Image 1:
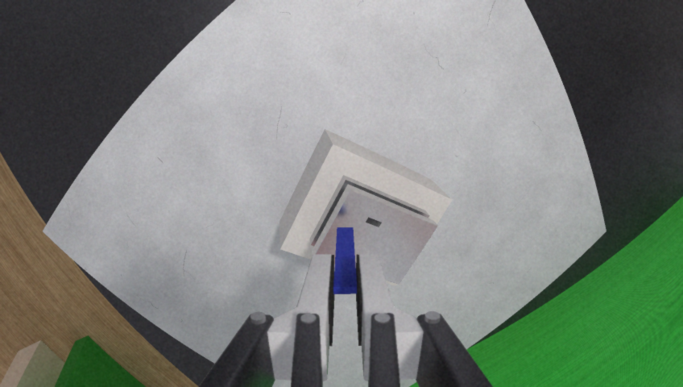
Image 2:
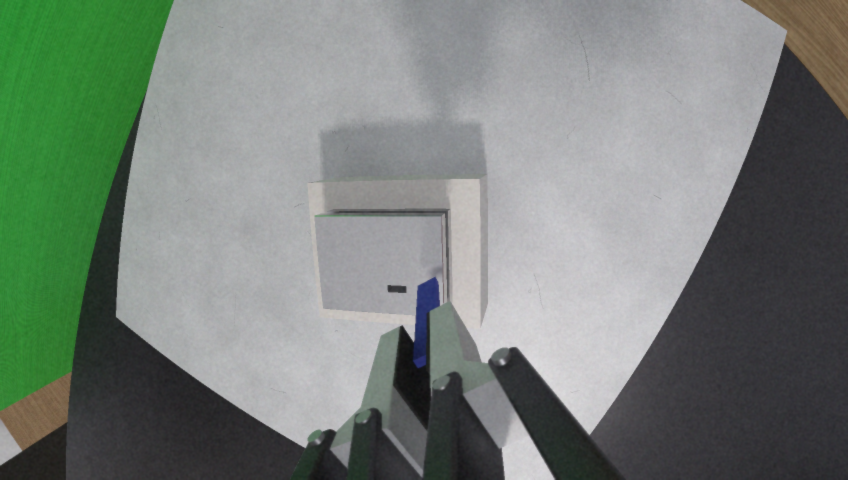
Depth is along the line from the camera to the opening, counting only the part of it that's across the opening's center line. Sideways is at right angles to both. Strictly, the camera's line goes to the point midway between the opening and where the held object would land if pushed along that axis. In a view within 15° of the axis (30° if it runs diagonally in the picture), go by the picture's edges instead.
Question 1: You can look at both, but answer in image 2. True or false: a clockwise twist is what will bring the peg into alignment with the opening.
True

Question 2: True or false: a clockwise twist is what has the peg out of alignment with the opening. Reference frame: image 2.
False

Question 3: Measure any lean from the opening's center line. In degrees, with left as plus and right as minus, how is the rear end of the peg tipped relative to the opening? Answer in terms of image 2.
-13°

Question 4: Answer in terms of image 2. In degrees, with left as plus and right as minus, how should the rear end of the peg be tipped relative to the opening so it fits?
+13°

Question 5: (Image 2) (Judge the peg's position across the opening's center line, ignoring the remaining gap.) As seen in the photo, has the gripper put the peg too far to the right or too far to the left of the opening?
It has put it too far to the right.

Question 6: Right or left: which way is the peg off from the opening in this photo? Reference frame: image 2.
It's off to the right.

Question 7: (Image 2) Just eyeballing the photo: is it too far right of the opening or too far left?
It's too far right.

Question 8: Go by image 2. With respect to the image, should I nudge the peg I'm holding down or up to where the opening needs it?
down

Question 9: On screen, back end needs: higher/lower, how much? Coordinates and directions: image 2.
Higher, 3°

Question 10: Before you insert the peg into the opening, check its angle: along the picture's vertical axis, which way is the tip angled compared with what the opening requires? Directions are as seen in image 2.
Up

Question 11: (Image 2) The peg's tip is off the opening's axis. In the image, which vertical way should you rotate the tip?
Down
